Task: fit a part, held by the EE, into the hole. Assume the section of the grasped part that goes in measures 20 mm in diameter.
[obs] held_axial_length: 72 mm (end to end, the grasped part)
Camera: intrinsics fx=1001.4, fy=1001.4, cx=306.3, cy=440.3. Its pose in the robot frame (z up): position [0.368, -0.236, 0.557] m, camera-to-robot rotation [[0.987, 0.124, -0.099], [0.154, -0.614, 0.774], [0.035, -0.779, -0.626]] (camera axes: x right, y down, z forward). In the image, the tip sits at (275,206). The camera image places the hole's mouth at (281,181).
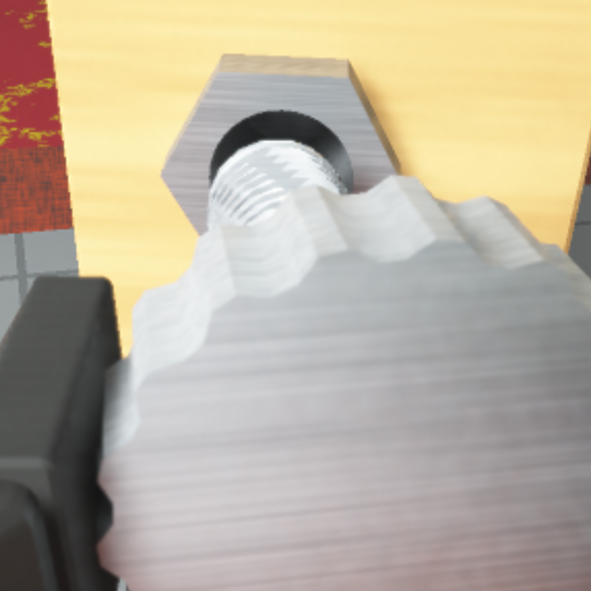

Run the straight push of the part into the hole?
No. Tilt the part's back end 10 degrees to the left and 6 degrees further from the camera, pivoting on its tip. Then push it straight in.
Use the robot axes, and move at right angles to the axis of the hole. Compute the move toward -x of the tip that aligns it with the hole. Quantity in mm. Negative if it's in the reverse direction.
0
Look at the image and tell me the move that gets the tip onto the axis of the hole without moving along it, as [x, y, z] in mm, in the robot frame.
[0.4, 0.0, 0.0]
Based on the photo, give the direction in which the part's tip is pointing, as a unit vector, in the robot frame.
[-0.31, 0.95, -0.09]
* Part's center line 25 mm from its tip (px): (303,279)
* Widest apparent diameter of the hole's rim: 144 px
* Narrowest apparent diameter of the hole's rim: 135 px
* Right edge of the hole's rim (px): (352,190)
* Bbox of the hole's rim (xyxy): [209, 110, 353, 245]
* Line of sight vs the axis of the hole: 24 degrees
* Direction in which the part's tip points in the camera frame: [-0.16, -0.55, 0.82]
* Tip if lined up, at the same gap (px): (278,206)
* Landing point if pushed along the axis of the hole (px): (278,181)
